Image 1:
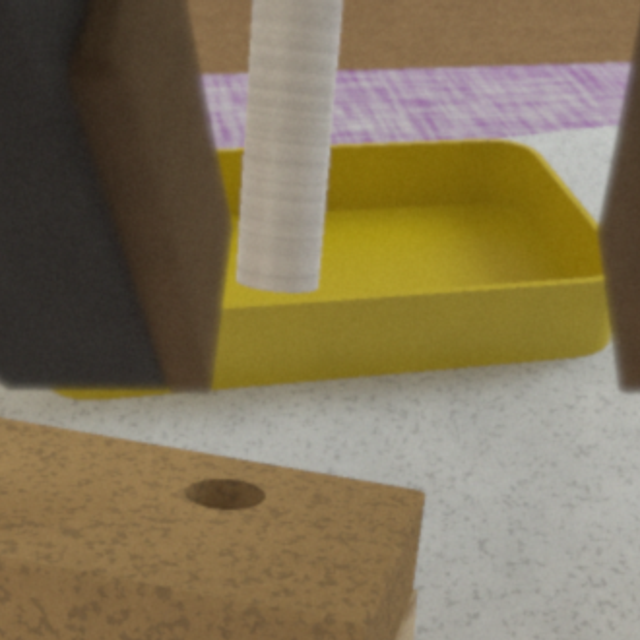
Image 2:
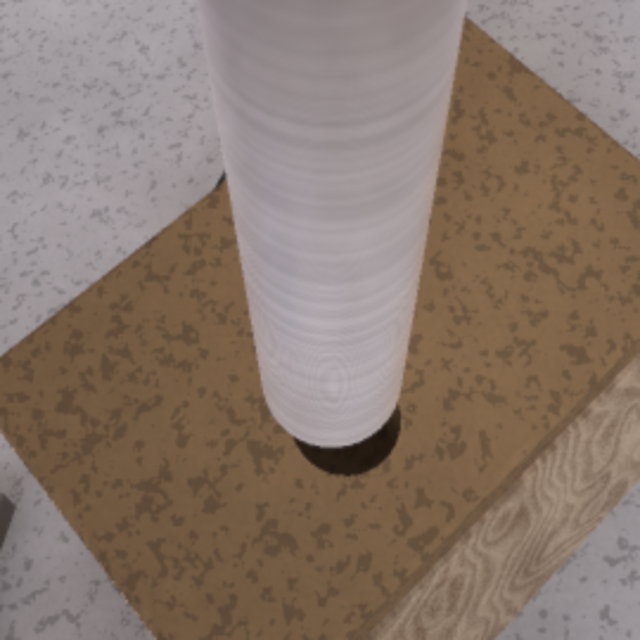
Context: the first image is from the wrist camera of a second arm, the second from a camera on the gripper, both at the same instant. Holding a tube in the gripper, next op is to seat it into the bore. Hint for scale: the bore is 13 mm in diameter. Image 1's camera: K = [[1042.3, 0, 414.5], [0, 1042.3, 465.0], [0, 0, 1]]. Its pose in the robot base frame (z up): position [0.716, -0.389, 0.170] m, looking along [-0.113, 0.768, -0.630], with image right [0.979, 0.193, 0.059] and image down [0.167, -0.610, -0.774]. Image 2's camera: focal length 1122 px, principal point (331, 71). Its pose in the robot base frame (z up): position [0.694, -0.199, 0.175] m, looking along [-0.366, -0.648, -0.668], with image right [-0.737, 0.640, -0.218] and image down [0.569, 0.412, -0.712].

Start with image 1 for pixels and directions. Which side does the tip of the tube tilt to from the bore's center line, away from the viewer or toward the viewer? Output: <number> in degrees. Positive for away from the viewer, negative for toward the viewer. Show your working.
If it were straight, the tube would be seen about 79° from end-on
It's seen about 79° from end-on
Its rear end leans 79 - 79 = 0°
Answer: 0
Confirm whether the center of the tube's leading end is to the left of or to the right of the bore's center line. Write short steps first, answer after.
Tip at (277, 283), bore at (225, 493)
Gap along the axis ≈ 34.9 mm
Pushed straight in, it lands at (262, 492)
Its miss has a component of 36.6 px to the right
Scale that way ≈ 6.16 px/mm
Offset = 36.6 / 6.16 = 5.9 mm
Answer: right
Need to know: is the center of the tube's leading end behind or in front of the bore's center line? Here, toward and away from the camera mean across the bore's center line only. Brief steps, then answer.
Image 1: tip at (277, 283), bore at (225, 493)
Image 2: tip at (331, 375), bore at (345, 418)
Let g be the gap along the axis, d the offset away from image 1's camera, and s the offset to the right in image 1
s ≈ 5.9 mm
In image 1 it looks 32.8 mm out along the axis: 0.92 g + 0.39 d - 0.01 s = 32.8
In image 2 it looks -1.4 mm across the axis (right is positive): 0.88 d - 0.47 s = -1.4
Solving: g = 35.1 mm, d = 1.6 mm
Answer: behind
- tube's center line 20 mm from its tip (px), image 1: (287, 148)
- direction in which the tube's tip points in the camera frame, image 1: [-0.12, 0.93, 0.35]
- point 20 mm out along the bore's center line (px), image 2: (348, 364)
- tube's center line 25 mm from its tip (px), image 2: (331, 264)
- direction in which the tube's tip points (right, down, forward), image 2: [0.00, 0.54, 0.84]
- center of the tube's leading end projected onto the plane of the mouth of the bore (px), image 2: (331, 470)
